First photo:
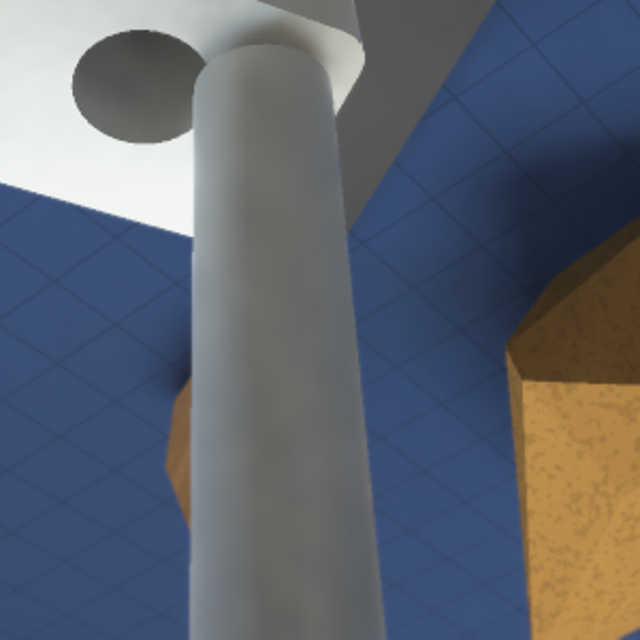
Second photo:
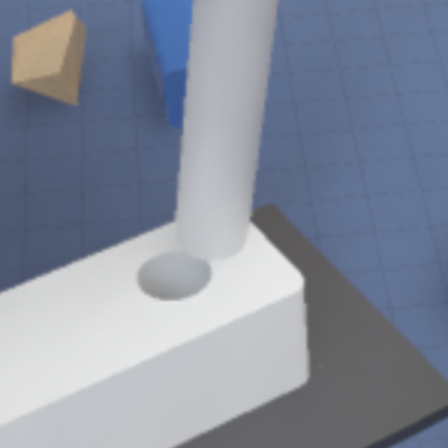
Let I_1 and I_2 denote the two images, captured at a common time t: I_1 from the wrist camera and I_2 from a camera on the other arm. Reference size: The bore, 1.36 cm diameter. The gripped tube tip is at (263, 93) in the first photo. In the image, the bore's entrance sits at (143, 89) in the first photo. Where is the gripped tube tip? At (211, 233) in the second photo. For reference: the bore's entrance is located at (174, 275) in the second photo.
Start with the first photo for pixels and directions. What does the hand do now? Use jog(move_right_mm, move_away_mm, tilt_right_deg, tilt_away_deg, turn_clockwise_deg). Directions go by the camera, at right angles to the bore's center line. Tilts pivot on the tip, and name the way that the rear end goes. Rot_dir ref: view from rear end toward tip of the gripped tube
jog(-11.5, 0.4, 1, -11, 0)
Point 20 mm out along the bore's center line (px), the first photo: (135, 228)
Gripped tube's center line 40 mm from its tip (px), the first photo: (281, 488)
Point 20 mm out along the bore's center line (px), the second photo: (163, 189)
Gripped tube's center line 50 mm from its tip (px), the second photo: (232, 28)
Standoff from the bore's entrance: 1.5 mm
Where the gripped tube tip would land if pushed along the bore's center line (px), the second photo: (212, 239)
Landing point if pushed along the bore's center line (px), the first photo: (262, 84)
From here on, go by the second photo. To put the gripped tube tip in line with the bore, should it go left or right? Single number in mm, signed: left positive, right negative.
7.5
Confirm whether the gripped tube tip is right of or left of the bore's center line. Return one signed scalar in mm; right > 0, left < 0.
7.5
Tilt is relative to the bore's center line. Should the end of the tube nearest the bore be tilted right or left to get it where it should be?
right
